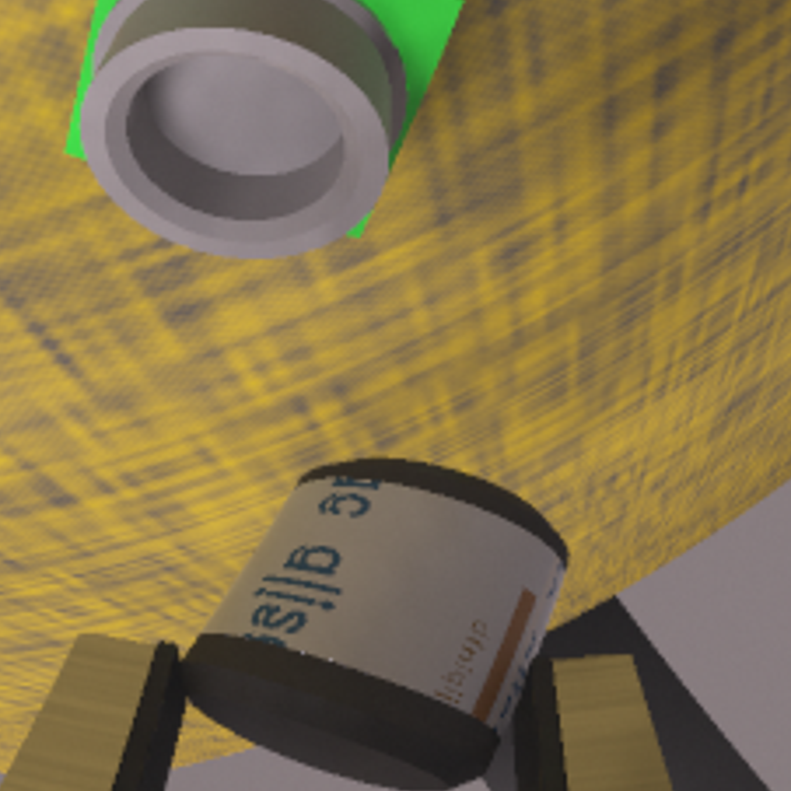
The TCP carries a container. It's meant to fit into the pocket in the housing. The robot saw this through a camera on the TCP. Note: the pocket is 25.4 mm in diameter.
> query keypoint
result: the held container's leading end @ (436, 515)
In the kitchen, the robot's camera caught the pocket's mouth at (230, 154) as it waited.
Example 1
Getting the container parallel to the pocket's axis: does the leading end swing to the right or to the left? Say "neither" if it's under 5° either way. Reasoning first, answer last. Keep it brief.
Leading end at (436, 515)
20 mm back along its center line: (341, 703)
If it were straight, that would be at (434, 714)
The difference has a component of 91.0 px to the left
At about 13.8 px/mm, that's 91.0 / 13.8 = 6.6 mm
Its tail end leans asin(6.6 / 20) = 19° that way, so its leading end points to the right
Answer: Left
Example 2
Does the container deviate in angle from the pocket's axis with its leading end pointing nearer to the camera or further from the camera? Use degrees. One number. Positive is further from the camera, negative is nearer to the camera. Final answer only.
-5
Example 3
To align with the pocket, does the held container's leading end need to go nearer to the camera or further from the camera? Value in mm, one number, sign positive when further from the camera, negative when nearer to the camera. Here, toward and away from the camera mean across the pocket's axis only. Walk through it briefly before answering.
Leading end at (436, 515), pocket at (230, 154)
Gap along the axis ≈ 40.4 mm
Pushed straight in, it lands at (433, 222)
Its miss has a component of 49.3 px further from the camera
Scale that way ≈ 6.14 px/mm
Offset = 49.3 / 6.14 = 8.0 mm
Answer: -8.0
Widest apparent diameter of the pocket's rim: 225 px
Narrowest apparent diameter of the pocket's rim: 161 px
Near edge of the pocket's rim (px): (233, 67)
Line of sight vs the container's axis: 65°
